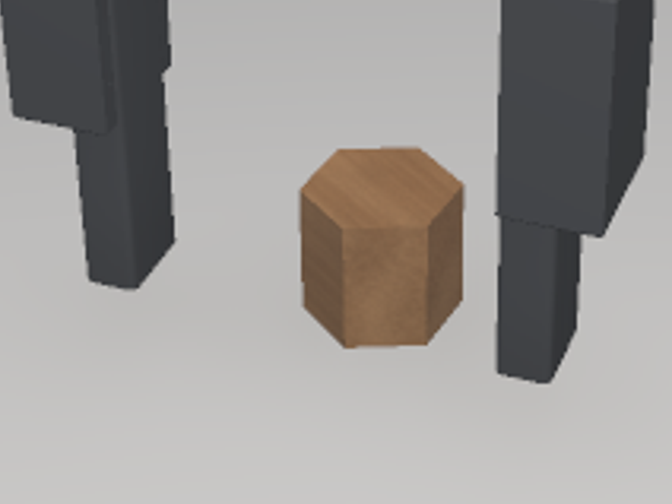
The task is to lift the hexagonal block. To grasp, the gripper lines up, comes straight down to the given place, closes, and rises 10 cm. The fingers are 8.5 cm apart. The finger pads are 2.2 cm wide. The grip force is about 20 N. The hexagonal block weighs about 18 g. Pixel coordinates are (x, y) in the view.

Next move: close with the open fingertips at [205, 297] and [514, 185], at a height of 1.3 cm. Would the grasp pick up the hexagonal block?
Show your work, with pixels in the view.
Way in: clear.
The fingers overlap it by 2.0 cm from their tips.
Width at the pads: 3.1 cm
Once gripped, the pads press on it head-on.
Weight: about 18 g
Center of mass: [382, 246], 0.9 cm horizontally from the middle of where it's gripped
The pads can hold that.
Answer: Yes
